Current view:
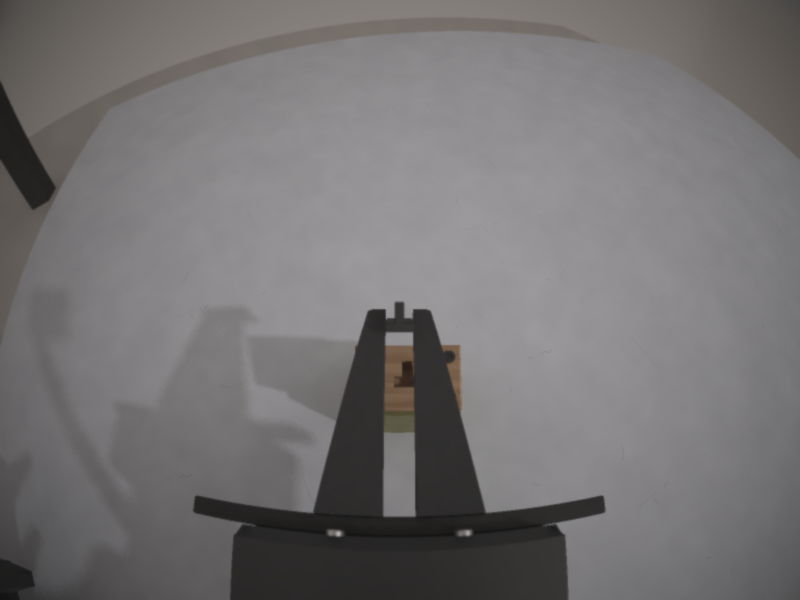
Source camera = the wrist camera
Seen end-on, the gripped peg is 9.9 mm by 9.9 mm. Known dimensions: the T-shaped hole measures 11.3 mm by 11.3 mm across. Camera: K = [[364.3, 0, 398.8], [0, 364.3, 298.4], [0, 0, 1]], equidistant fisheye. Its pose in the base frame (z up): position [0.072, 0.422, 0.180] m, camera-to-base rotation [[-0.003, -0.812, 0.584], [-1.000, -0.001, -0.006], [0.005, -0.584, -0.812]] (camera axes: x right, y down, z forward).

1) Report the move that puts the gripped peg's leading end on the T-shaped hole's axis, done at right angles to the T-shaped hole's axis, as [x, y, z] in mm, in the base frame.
[-22.8, -3.5, -7.8]
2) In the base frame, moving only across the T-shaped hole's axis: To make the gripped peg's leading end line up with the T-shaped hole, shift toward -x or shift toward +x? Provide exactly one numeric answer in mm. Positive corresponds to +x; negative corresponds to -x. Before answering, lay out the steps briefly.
Move to the right ≈ 3.5 mm, along [0.00, -1.00, 0.00]
Move toward the bottom of the picture ≈ 24.1 mm, along [-0.95, 0.00, -0.32]
x: 3.5 × 0.0 + 24.1 × -0.95 = -22.9 mm
Answer: -22.9
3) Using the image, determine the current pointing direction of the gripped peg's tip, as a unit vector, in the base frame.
[0.59, -0.01, -0.81]
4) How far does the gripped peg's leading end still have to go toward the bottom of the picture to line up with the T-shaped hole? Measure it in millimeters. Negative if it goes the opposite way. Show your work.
Tip at (399, 313), T-shaped hole at (407, 374)
Gap along the axis ≈ 10.9 mm
Pushed straight in, it lands at (399, 319)
Its miss has a component of 54.5 px toward the top of the picture
Scale that way ≈ 2.27 px/mm
Offset = 54.5 / 2.27 = 24.0 mm
Answer: 24.0
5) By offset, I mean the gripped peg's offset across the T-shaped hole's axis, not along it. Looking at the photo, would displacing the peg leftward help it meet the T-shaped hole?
No
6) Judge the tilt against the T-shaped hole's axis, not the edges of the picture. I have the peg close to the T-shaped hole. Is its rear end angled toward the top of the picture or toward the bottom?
Bottom
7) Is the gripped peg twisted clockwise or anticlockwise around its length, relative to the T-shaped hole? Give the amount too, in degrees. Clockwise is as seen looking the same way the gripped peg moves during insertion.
0°
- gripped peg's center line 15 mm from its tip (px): (399, 315)
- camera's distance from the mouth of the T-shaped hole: 15.7 cm
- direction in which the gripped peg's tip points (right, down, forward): [0.00, -0.01, 1.00]
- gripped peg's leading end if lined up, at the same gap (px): (408, 371)
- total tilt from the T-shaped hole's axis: 17°
